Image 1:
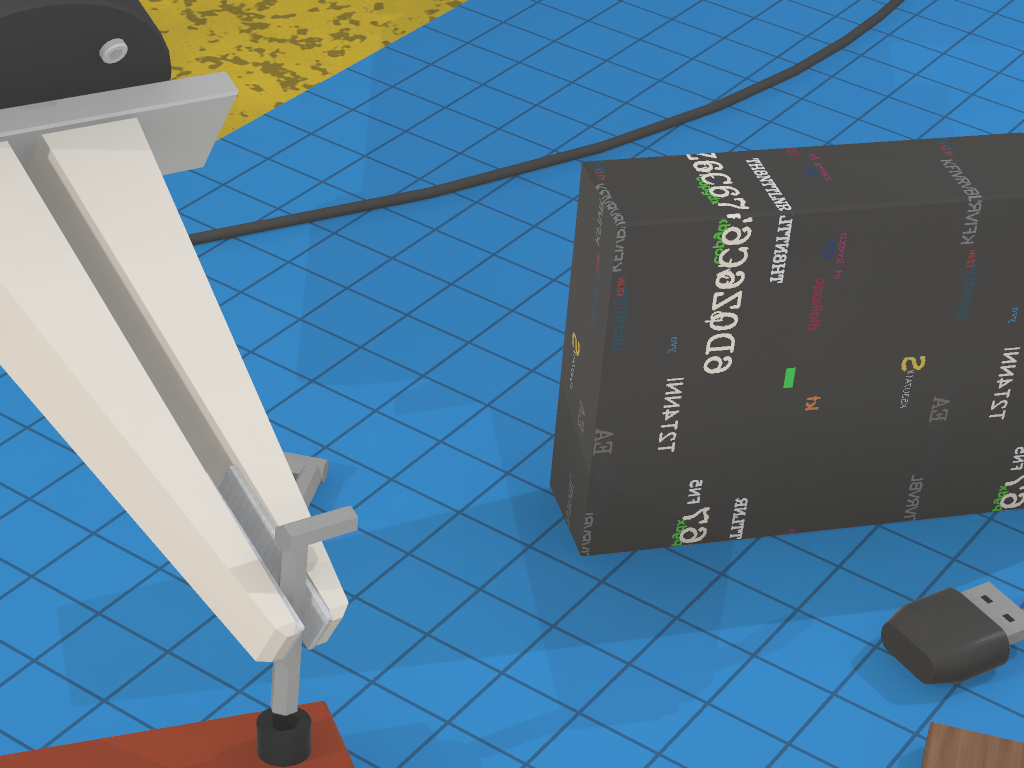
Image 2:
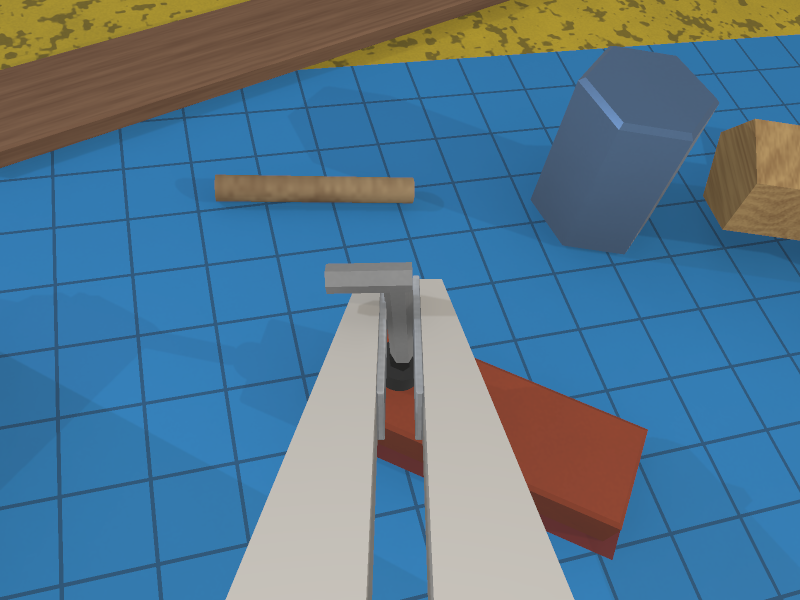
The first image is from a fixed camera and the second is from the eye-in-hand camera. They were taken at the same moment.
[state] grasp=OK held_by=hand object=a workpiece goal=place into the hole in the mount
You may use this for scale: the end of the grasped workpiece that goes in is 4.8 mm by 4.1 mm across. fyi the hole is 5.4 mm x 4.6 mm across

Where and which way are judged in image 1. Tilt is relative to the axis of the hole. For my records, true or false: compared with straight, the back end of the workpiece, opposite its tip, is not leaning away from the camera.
False
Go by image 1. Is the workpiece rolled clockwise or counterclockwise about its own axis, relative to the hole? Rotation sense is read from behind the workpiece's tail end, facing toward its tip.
Counterclockwise
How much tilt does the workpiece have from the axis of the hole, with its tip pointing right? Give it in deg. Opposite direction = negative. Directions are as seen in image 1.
-4
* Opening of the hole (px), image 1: (283, 721)
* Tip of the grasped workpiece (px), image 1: (283, 709)
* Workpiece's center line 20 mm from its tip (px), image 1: (290, 602)
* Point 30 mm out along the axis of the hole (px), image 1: (281, 569)
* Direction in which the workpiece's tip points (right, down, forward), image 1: [-0.09, 0.92, 0.39]
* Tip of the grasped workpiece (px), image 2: (402, 353)
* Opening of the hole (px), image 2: (401, 359)
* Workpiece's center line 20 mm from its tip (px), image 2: (399, 310)
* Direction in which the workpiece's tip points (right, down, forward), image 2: [0.03, 0.44, 0.90]
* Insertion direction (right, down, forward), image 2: [-0.08, 0.47, 0.88]
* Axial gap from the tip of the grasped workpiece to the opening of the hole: 3 mm
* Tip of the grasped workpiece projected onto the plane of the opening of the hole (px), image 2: (401, 358)
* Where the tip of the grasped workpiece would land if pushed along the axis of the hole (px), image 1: (283, 722)
